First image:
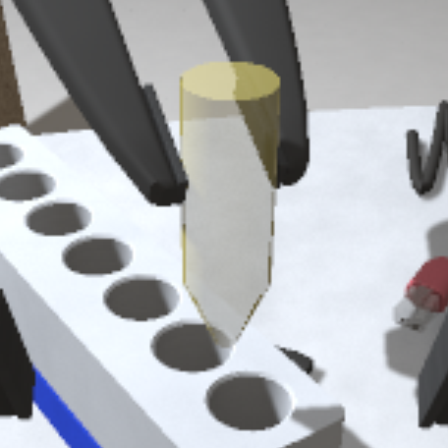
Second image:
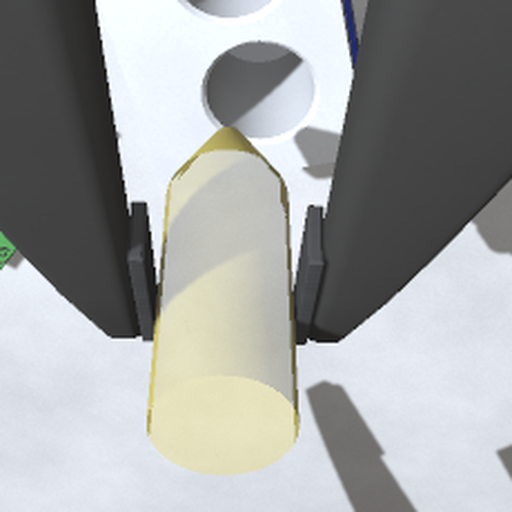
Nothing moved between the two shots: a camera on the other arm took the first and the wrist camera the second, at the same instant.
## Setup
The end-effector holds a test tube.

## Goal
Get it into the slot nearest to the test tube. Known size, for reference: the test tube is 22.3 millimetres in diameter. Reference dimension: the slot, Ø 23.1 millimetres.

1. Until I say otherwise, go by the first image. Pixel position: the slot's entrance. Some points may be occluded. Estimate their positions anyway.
[250, 399]
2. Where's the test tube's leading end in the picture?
[225, 340]
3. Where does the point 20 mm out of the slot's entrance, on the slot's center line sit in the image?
[252, 343]
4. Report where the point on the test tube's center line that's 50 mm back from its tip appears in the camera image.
[228, 174]
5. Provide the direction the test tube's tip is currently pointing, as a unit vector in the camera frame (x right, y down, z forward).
[-0.02, 0.72, 0.69]
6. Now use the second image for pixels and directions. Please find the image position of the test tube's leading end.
[228, 138]
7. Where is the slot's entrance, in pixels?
[260, 95]
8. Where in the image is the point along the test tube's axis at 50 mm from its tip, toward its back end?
[225, 313]
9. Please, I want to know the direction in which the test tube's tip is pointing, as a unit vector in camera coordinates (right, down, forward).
[0.00, -0.71, 0.70]
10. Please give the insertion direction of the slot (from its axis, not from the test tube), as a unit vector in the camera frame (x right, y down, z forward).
[0.00, -0.71, 0.70]
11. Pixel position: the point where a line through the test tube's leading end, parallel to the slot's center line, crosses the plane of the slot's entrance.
[229, 82]
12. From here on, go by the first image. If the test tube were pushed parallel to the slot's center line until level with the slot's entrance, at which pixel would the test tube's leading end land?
[224, 398]
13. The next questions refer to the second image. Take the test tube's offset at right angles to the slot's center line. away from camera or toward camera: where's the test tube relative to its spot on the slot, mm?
toward camera, 2.9 mm
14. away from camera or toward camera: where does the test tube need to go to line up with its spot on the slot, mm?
away from camera, 2.9 mm
